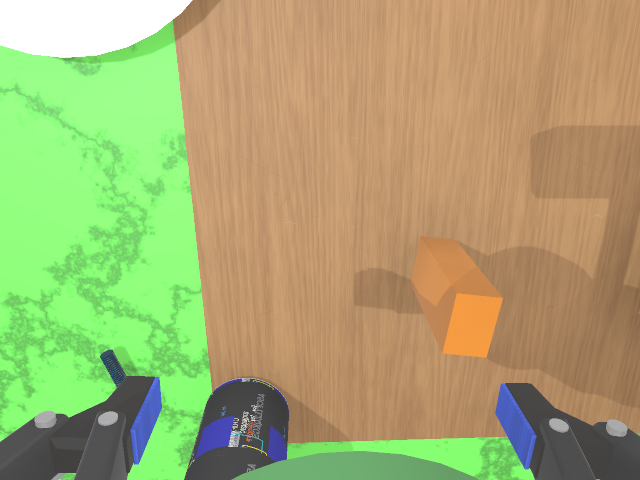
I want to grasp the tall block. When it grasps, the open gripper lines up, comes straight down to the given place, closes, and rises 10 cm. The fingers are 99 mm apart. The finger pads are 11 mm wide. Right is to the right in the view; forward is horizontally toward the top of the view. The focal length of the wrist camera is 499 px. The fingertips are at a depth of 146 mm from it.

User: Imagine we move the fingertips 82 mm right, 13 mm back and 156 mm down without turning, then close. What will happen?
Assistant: The fingers miss it, and close on air.

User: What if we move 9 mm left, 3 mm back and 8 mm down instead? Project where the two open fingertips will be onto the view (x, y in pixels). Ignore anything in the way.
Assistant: [141, 383] and [460, 389]

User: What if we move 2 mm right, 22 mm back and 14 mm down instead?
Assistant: [185, 421] and [481, 426]

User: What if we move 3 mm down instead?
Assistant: [163, 386] and [494, 392]
